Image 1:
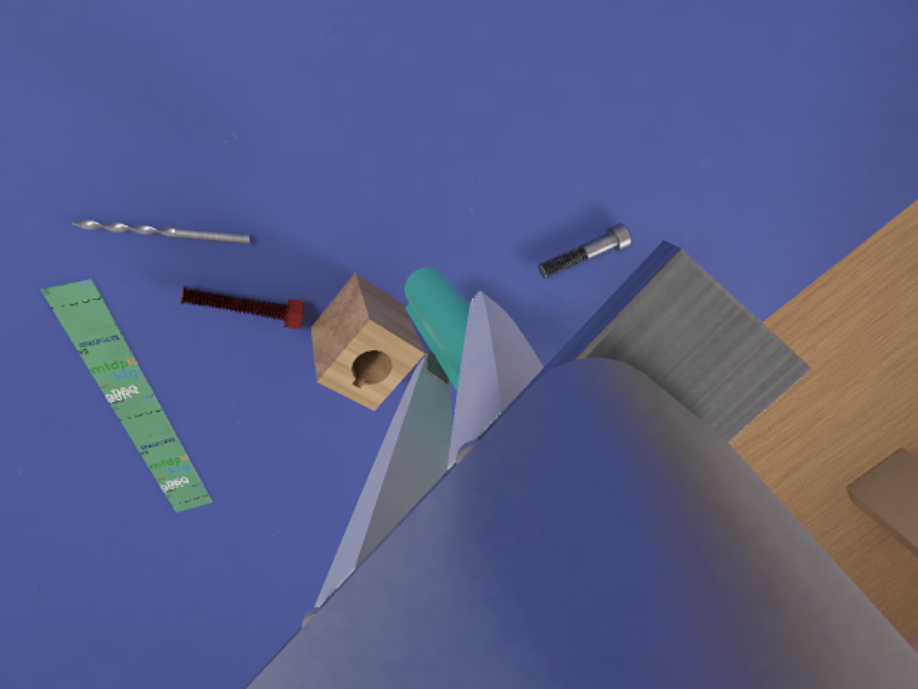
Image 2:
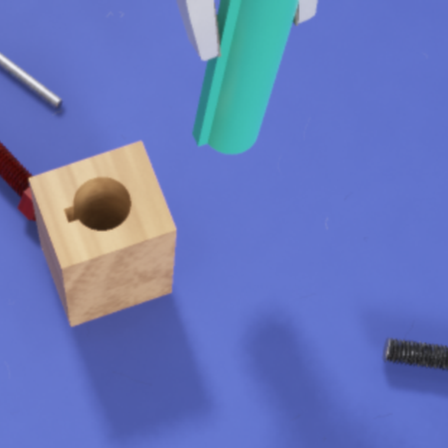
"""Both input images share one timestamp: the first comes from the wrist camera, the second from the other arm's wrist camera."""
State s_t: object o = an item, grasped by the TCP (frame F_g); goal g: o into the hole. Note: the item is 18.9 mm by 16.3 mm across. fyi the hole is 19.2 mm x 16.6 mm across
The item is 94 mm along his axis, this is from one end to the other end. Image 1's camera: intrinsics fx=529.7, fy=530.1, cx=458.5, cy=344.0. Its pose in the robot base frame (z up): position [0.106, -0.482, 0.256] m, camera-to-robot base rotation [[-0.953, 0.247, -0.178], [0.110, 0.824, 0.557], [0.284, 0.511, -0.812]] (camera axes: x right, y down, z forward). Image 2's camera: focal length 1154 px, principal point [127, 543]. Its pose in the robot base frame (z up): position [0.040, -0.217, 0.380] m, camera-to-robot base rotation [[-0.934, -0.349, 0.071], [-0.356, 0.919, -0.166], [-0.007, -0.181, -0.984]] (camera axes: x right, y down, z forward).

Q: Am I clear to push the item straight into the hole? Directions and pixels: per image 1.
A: Not yet. Swing the item's rear end 3 deg left and 4 deg farther from the camera, pivoting on its tip. Roll it 3 deg clockwise, as seen from its rear end. Shift the item 30.6 mm left and 27.8 mm farther from the camera. Then slide it straight in.
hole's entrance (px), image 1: [372, 367]
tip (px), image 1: [425, 287]
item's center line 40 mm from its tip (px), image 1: [459, 331]
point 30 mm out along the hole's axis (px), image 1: [384, 413]
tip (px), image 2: [229, 130]
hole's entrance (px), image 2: [102, 203]
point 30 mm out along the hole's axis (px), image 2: [98, 149]
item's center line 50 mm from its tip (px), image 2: [260, 10]
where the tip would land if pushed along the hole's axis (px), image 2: [228, 137]
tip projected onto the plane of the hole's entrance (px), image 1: [423, 283]
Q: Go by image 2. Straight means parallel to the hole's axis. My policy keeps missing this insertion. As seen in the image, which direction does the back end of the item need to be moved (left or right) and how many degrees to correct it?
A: Left, 4 degrees
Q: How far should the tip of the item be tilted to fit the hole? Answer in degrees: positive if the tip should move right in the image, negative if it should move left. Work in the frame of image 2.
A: +4°
